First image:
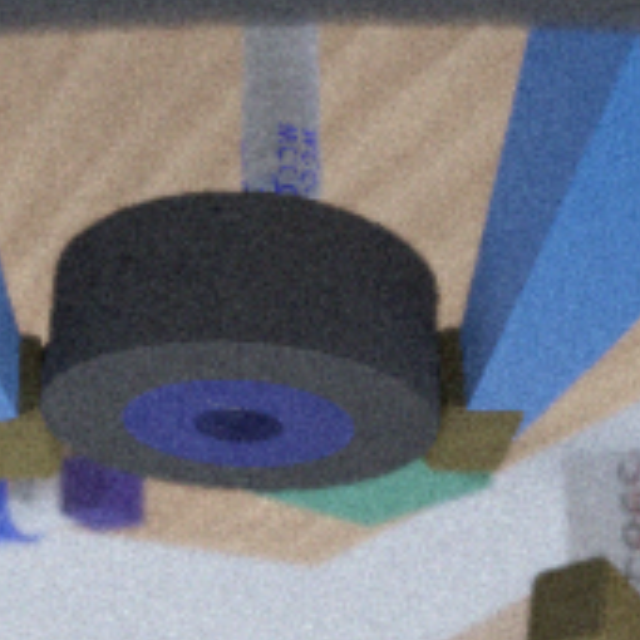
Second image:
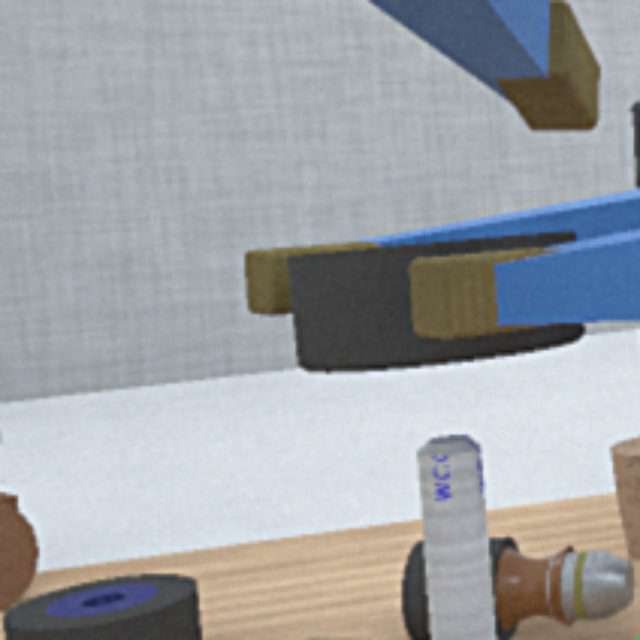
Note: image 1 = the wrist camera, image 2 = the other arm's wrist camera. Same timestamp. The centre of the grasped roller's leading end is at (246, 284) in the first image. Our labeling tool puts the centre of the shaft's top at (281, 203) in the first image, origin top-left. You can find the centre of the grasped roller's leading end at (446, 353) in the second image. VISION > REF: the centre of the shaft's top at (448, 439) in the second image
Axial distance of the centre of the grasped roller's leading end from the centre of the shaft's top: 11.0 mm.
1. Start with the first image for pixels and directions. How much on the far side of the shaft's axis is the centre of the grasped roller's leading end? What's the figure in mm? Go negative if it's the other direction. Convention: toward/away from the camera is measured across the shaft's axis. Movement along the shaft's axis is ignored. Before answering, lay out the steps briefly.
The first image: leading end at (246, 284), shaft at (281, 203)
The second image: leading end at (446, 353), shaft at (448, 439)
Let g be the gap along the axis, d the offset away from the first image's camera, and s the offset to the right in the first image
s ≈ -3.5 mm
In the first image it looks 8.1 mm out along the axis: 0.86 g + 0.51 d + 0.01 s = 8.1
In the second image it looks 0.6 mm across the axis (right is positive): -0.87 d + 0.5 s = 0.6
Solving: g = 11.1 mm, d = -2.7 mm
So: -2.7
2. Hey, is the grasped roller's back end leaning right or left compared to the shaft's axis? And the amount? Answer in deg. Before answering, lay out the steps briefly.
Leading end at (246, 284)
10 mm back along its center line: (241, 375)
If it were straight, that would be at (245, 376)
The difference has a component of 4.6 px left
At about 10.37 px/mm, that's 4.6 / 10.37 = 0.4 mm
Its back end leans asin(0.4 / 10) = 2° that way, so its leading end points right
So: 2° left
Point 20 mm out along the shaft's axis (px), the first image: (281, 378)
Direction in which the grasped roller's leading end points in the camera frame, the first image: [0.06, -0.97, 0.24]
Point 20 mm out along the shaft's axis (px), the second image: (436, 291)
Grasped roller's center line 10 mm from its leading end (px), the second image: (439, 281)
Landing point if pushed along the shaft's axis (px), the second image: (452, 432)
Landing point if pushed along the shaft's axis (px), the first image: (247, 189)
